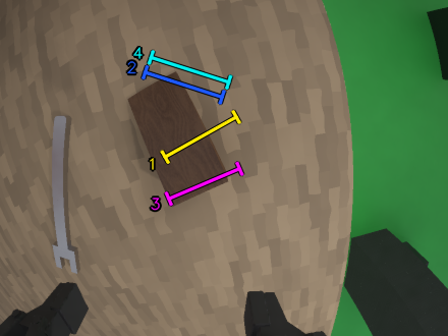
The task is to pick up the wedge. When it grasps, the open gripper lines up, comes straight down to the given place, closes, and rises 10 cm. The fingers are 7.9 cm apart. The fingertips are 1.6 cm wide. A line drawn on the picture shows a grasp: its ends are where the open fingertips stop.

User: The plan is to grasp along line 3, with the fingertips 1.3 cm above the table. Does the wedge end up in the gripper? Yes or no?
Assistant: Yes
